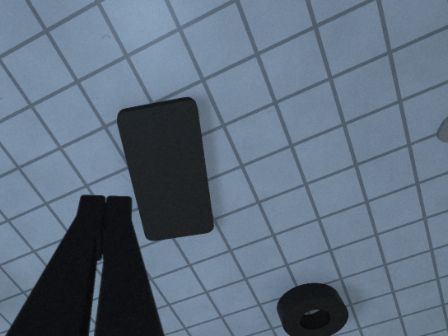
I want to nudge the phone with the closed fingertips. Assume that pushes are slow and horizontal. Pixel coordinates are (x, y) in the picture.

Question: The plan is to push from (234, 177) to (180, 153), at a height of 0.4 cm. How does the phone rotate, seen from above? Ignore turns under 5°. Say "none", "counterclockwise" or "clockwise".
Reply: counterclockwise

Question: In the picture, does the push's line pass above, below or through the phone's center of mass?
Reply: Above it

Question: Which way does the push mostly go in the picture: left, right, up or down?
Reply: left
